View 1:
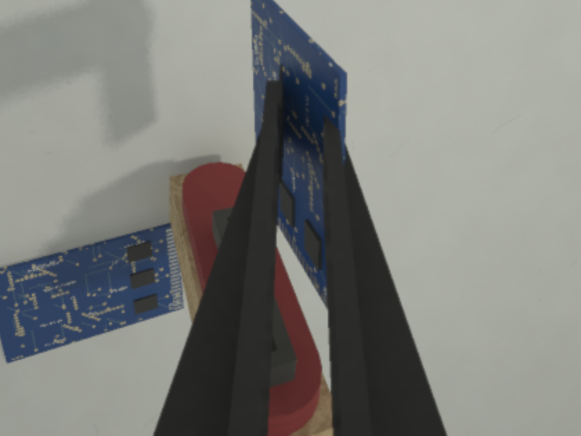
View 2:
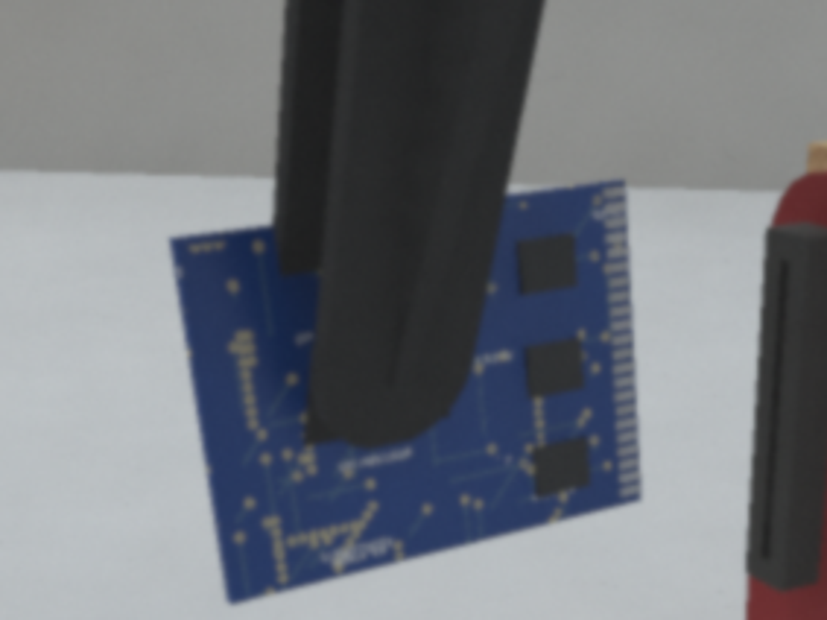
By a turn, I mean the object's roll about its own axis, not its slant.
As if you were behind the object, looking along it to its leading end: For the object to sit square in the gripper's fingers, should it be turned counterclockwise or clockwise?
clockwise

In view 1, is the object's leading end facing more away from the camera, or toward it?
away

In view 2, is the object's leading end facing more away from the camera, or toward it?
away

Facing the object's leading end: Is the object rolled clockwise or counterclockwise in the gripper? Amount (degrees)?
clockwise, 27°
